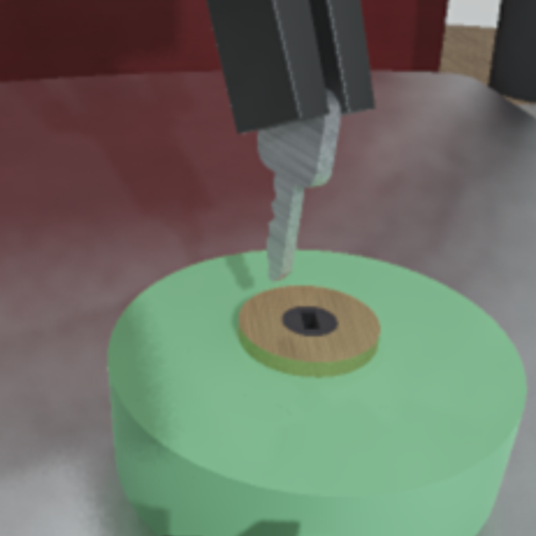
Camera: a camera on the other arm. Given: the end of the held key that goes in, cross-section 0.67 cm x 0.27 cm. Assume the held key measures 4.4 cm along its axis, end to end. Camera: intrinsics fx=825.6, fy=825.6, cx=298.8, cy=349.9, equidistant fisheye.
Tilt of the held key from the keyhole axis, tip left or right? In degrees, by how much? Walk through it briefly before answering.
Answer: Tip at (275, 278)
30 mm back along its center line: (294, 148)
If it were straight, that would be at (285, 147)
The difference has a component of 8.8 px right
At about 5.05 px/mm, that's 8.8 / 5.05 = 1.7 mm
Its rear end leans asin(1.7 / 30) = 3° that way, so its tip points left
Answer: left, 3°
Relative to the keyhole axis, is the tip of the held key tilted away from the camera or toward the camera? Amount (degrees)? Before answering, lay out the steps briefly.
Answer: If it were straight, the held key would be seen about 61° from end-on
It's seen about 61° from end-on
Its rear end leans 61 - 61 = 0°
Answer: 0°
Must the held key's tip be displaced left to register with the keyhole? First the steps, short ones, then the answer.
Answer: Tip at (275, 278), keyhole at (309, 320)
Gap along the axis ≈ 10.7 mm
Pushed straight in, it lands at (272, 320)
Its miss has a component of 37.5 px left
Scale that way ≈ 4.5 px/mm
Offset = 37.5 / 4.5 = 8.3 mm
Answer: no
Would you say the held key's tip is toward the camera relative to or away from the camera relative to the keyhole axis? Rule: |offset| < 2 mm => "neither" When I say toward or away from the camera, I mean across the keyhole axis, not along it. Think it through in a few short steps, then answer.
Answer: Tip at (275, 278), keyhole at (309, 320)
Gap along the axis ≈ 10.7 mm
Pushed straight in, it lands at (272, 320)
Its miss has a component of 3.1 px toward the camera
Scale that way ≈ 2.41 px/mm
Offset = 3.1 / 2.41 = 1.3 mm
Answer: neither
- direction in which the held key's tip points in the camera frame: [-0.14, 0.82, 0.55]
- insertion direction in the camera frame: [-0.08, 0.82, 0.56]
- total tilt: 3°
